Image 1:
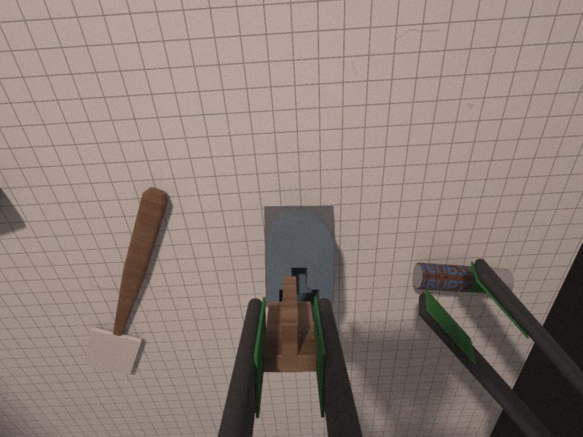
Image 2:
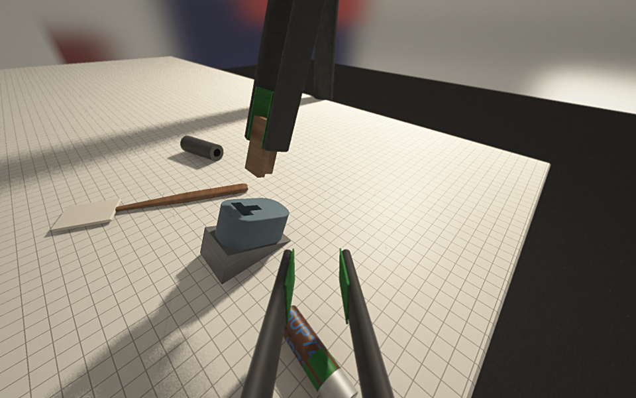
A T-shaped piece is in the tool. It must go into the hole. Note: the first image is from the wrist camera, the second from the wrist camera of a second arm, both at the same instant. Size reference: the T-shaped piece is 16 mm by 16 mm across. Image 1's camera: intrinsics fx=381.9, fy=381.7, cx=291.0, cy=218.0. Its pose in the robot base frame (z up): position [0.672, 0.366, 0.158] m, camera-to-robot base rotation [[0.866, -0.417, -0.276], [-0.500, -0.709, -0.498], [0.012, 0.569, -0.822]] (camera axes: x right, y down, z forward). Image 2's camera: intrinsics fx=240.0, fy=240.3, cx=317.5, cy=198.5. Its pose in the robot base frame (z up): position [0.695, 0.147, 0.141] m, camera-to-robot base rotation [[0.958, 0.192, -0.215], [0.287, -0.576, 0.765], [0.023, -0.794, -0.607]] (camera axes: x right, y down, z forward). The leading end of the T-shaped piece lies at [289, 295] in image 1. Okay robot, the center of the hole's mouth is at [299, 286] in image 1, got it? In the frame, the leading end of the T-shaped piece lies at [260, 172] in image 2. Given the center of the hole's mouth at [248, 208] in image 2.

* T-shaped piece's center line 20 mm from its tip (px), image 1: [289, 321]
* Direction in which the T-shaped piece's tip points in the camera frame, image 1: [-0.01, -0.23, 0.97]
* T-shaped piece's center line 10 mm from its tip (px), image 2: [263, 159]
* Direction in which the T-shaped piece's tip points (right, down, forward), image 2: [-0.28, 0.89, 0.36]
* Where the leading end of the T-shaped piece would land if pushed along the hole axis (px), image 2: [252, 204]
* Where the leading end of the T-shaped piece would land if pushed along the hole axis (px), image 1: [289, 274]
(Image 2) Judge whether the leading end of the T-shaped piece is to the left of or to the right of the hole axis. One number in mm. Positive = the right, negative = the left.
2
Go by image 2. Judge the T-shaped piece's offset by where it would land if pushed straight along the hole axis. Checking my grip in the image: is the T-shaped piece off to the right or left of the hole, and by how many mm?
Right, 2 mm
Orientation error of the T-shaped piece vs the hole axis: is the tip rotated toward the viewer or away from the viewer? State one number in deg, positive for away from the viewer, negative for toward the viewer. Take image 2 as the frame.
1
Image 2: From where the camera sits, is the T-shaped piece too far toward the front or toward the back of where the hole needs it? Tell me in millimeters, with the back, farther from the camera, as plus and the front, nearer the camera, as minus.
+7 mm
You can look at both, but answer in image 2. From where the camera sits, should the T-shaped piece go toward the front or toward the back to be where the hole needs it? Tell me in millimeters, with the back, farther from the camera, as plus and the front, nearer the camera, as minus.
-7 mm
